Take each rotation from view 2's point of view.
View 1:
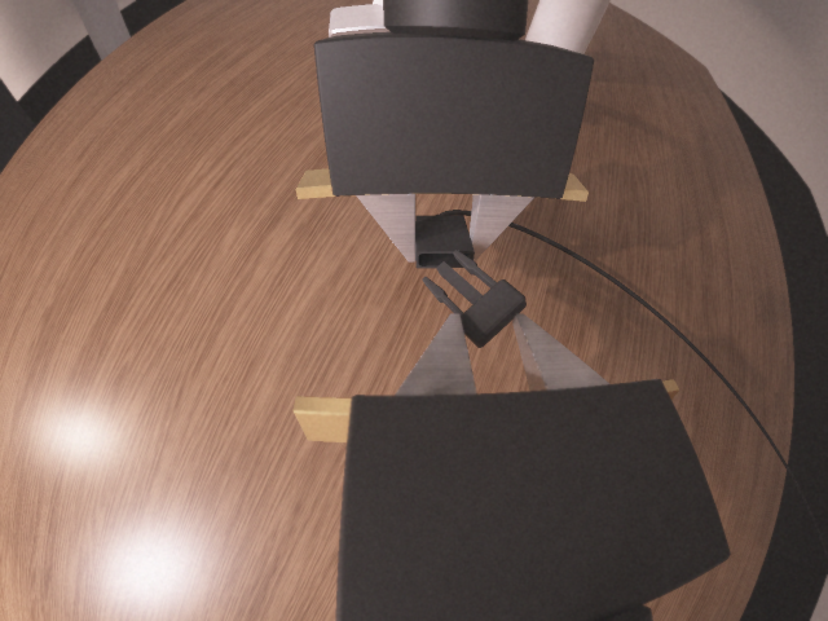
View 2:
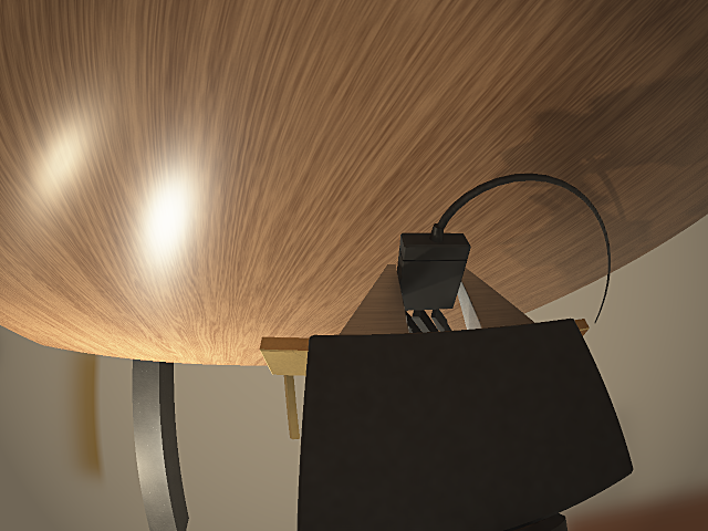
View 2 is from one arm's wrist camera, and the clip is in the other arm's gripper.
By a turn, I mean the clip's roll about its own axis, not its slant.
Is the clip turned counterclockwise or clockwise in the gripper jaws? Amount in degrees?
27.3 deg clockwise
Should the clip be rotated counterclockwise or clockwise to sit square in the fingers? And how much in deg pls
27.3 deg counterclockwise
